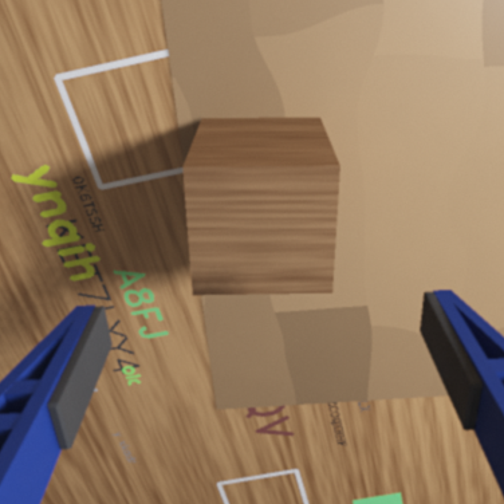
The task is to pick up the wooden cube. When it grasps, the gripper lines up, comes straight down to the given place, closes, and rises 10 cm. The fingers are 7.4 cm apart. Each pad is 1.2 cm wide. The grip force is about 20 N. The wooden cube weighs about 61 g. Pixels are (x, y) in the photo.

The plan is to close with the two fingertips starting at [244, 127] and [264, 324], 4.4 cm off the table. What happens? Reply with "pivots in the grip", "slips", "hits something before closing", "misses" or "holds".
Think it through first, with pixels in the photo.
Way in: clear.
The fingers overlap it by 0.3 cm from their tips.
Width at the pads: 4.6 cm
Once gripped, the pads press on it head-on.
Weight: about 61 g
Center of mass: [262, 198], 0.3 cm horizontally from the middle of where it's gripped
The pads can hold that.
Answer: holds
